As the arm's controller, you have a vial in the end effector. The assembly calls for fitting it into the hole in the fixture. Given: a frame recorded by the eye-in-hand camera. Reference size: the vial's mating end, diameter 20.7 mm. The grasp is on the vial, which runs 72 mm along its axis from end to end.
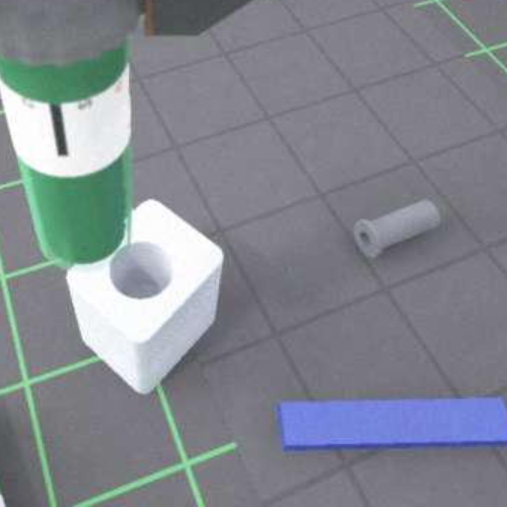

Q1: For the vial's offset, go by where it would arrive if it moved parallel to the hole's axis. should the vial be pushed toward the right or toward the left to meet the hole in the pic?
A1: toward the right
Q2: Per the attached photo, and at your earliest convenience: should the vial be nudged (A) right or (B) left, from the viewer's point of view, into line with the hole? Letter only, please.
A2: A
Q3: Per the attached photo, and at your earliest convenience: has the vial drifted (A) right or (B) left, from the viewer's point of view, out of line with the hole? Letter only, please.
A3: B
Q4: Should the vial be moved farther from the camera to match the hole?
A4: Yes
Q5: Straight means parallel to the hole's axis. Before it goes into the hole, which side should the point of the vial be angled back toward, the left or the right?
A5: It should be angled back toward the right.
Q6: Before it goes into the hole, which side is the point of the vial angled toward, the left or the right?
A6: It's angled toward the left.
